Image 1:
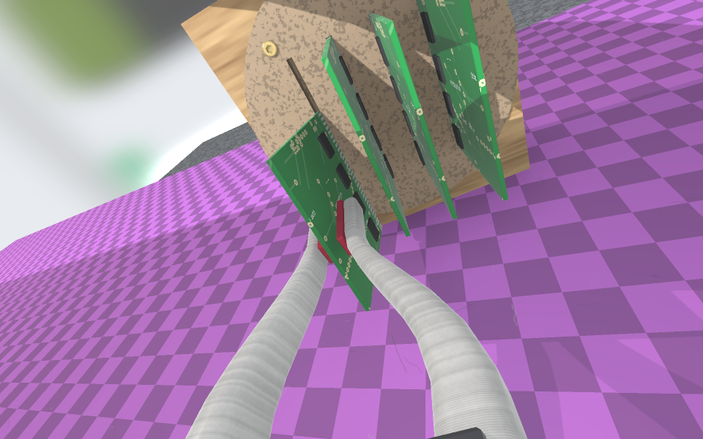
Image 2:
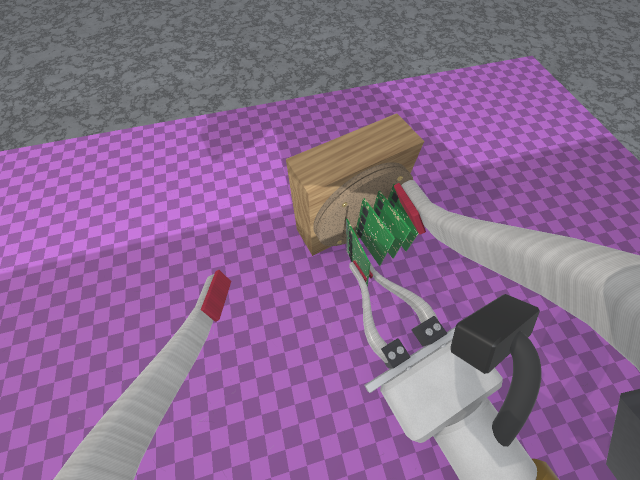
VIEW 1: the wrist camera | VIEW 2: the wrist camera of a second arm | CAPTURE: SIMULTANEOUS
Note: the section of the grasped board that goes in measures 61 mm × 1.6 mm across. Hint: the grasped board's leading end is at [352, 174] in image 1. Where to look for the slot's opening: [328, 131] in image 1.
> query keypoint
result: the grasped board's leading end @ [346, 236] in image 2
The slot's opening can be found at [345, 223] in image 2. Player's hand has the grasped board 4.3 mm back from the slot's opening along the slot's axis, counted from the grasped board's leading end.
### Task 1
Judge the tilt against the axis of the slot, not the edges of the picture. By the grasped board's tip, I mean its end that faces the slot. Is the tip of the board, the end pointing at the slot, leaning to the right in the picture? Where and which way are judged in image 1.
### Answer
Yes

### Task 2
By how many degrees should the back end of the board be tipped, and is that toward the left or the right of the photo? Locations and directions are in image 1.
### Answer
12°, toward the right.

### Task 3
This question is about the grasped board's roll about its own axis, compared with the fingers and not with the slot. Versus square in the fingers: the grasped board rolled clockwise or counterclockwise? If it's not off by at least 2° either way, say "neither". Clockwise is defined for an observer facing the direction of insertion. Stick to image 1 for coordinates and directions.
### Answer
neither

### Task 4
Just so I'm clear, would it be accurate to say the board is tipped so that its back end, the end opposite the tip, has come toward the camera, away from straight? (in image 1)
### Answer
Yes

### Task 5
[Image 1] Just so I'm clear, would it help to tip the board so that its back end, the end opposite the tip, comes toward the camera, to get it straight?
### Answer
No

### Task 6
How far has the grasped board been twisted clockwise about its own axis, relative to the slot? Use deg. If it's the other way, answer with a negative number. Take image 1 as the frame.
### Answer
-2

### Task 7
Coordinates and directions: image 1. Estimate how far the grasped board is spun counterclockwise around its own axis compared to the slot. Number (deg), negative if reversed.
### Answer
2

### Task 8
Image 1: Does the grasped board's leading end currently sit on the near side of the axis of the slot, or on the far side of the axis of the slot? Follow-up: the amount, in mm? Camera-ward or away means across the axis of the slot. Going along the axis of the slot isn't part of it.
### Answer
far side, 18 mm

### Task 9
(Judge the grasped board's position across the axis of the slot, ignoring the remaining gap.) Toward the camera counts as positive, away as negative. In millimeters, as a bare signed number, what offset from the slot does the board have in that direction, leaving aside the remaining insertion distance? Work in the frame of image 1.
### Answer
-18
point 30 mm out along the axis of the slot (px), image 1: [325, 163]
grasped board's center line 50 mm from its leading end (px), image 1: [325, 243]
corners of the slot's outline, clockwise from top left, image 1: [286, 60], [291, 57], [360, 186], [355, 188]
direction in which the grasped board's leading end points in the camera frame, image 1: [0.16, -0.53, 0.83]
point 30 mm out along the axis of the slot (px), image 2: [361, 248]
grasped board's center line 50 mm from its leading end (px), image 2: [367, 277]
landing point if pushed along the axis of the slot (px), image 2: [344, 233]
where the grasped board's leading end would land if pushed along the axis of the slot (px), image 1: [352, 170]
